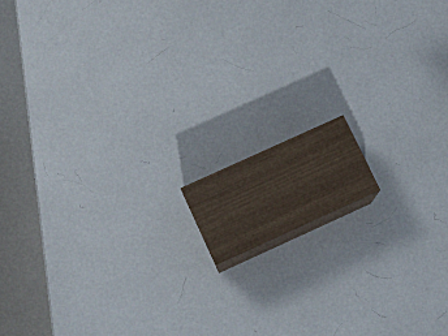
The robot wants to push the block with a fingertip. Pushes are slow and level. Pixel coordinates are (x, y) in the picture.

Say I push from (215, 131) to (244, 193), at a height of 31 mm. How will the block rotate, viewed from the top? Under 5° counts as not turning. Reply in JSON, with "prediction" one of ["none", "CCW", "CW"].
{"prediction": "CCW"}
